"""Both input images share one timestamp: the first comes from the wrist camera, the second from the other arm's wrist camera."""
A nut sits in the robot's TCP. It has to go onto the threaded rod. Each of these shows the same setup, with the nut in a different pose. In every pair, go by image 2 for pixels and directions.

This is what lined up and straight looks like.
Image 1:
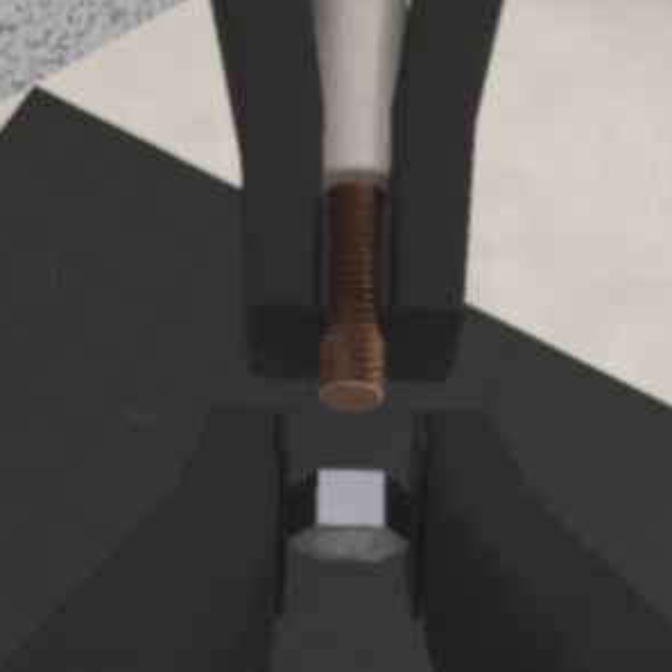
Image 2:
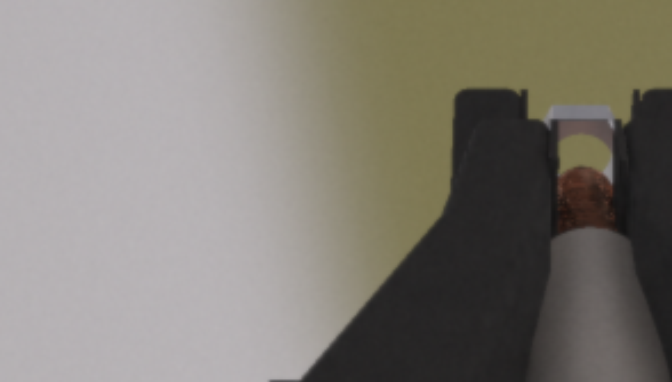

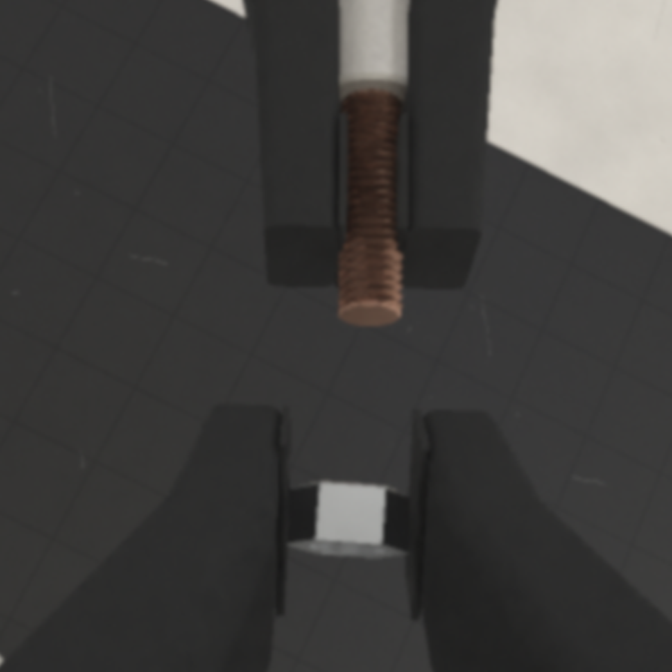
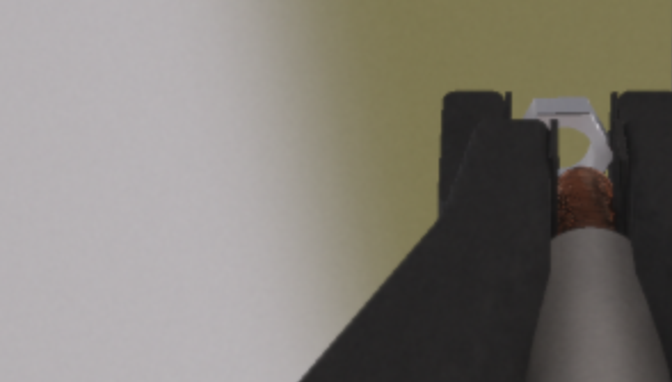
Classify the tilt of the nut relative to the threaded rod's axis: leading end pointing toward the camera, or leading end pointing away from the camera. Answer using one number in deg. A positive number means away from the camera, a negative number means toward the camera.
+3.0
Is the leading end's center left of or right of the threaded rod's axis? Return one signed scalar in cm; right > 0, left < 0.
-0.23
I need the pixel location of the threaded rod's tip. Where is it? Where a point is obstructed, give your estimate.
[583, 195]

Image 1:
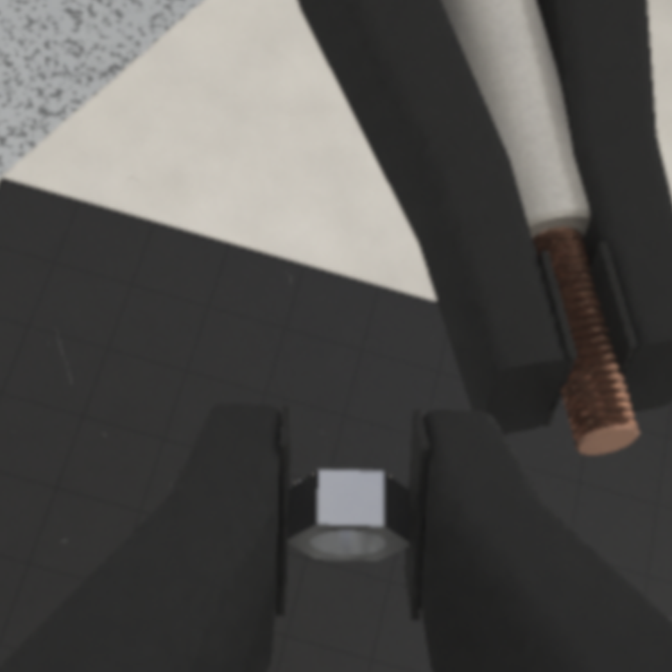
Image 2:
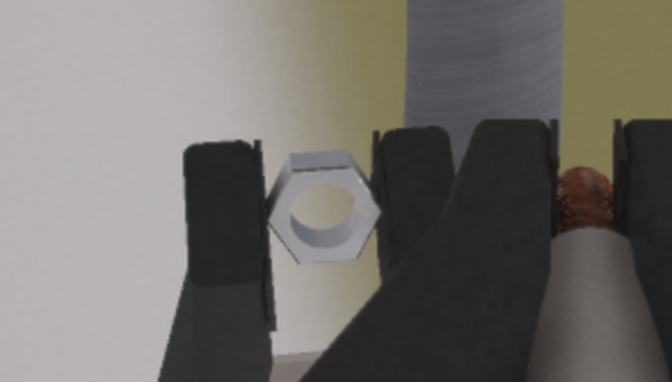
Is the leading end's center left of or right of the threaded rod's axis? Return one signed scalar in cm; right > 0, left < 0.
-3.12
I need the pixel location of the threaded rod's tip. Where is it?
[583, 195]
